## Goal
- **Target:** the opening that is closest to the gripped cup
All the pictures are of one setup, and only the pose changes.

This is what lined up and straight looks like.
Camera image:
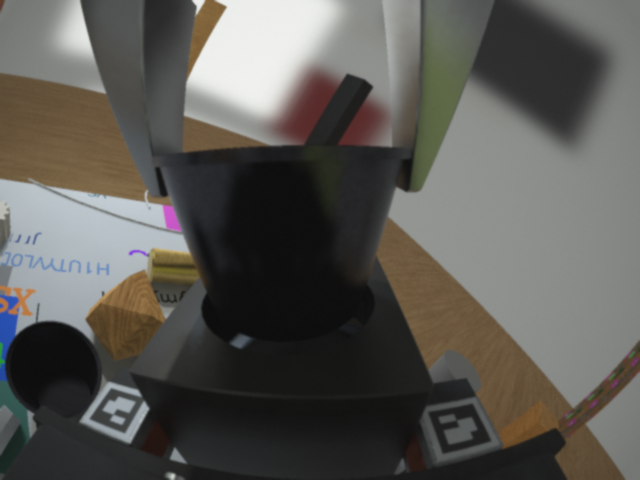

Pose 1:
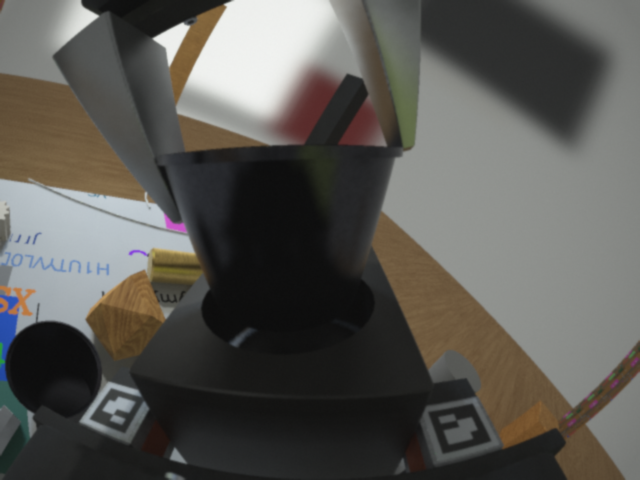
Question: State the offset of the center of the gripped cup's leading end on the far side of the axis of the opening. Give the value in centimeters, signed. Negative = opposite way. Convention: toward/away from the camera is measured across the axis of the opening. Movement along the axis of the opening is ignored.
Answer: 0.36

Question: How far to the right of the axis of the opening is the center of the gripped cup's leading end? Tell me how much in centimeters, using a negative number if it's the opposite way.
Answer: -0.04
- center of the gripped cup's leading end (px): (285, 288)
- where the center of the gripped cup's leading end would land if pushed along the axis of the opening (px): (285, 289)
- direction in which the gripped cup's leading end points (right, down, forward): [0.00, 0.94, 0.34]

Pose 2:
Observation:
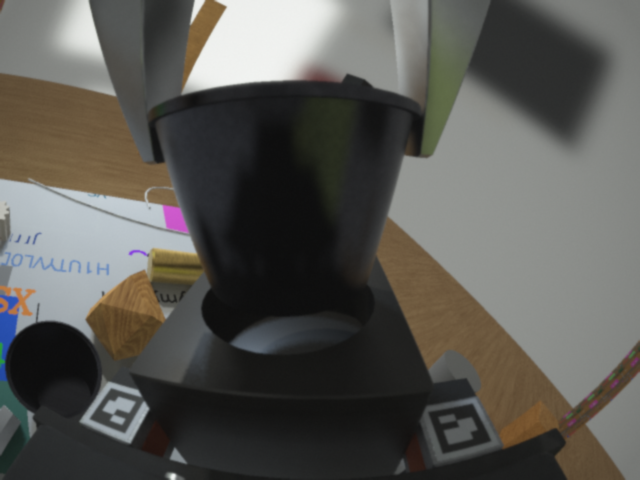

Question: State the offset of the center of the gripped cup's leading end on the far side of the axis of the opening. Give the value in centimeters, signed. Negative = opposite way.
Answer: -0.25

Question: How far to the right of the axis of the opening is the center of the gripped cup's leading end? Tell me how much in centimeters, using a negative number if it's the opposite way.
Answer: 0.08
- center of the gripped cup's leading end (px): (289, 271)
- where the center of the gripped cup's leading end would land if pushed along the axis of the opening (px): (290, 299)
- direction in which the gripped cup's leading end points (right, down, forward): [0.00, 0.94, 0.34]

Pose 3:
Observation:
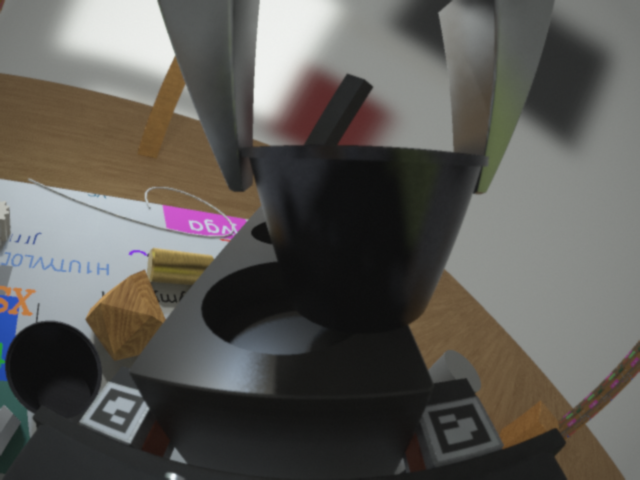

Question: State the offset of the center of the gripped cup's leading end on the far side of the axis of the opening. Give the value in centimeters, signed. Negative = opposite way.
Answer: 0.31

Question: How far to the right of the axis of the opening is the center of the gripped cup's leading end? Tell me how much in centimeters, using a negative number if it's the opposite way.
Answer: 2.02
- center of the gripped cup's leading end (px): (358, 289)
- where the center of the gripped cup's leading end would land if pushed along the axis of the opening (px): (358, 290)
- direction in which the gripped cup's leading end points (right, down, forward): [0.00, 0.94, 0.34]

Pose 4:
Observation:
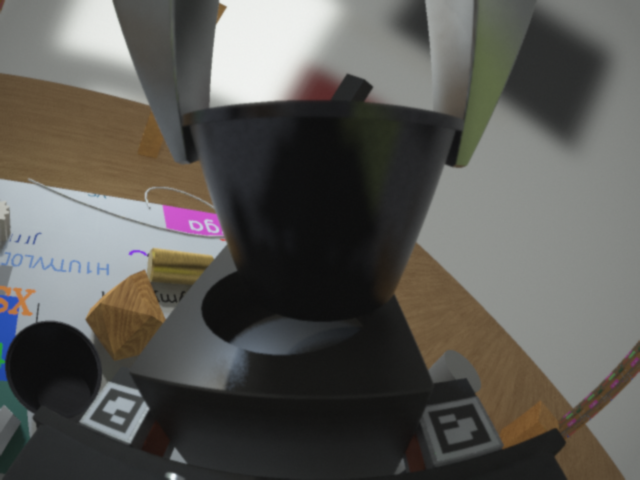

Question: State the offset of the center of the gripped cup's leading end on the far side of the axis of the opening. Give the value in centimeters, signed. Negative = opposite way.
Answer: -0.16

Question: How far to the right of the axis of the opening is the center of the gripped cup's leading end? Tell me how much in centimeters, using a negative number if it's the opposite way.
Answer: 0.91
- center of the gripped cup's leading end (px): (320, 271)
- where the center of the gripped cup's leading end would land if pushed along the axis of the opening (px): (320, 297)
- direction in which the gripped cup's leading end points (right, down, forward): [-0.01, 0.91, 0.40]

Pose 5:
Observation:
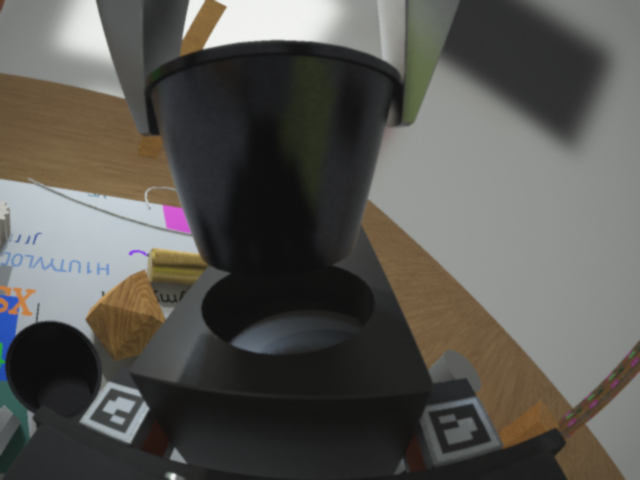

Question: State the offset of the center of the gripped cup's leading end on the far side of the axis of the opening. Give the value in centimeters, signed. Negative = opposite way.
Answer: 0.13

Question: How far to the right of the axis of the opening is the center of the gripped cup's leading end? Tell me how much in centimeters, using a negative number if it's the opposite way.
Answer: -0.20
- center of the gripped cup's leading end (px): (276, 241)
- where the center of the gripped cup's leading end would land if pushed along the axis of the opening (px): (280, 293)
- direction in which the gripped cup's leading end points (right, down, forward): [0.00, 0.94, 0.34]

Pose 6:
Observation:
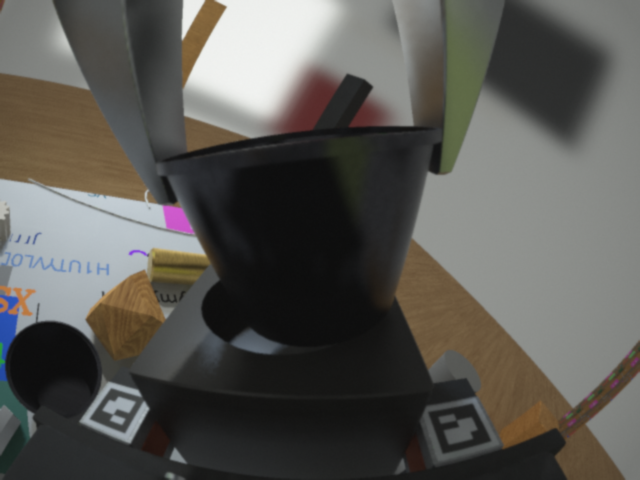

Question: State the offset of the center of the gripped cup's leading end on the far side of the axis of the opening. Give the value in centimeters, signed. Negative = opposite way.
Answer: -0.34

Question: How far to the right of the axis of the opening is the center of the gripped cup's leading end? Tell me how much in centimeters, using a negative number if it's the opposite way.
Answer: 0.79
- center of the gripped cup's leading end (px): (316, 291)
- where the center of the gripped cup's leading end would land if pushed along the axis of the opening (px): (316, 300)
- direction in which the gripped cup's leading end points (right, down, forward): [0.10, 0.91, 0.40]

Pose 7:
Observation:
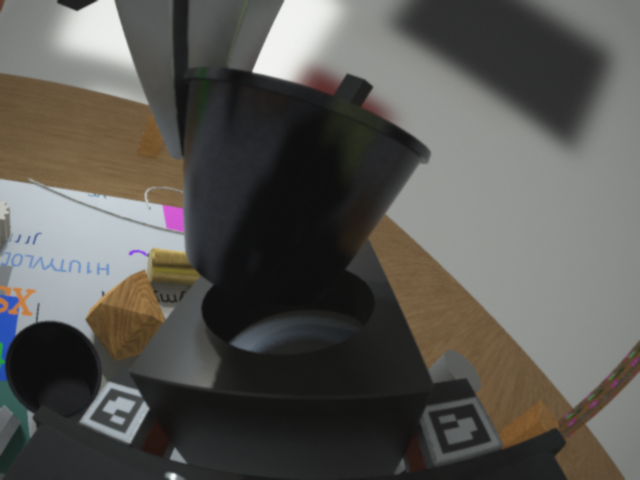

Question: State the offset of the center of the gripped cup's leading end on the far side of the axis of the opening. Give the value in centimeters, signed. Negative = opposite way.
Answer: 0.19

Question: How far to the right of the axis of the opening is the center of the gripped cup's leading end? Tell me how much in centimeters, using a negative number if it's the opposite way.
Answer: -0.67
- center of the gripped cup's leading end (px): (260, 259)
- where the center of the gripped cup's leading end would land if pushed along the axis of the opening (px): (263, 293)
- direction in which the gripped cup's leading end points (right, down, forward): [-0.34, 0.89, 0.31]
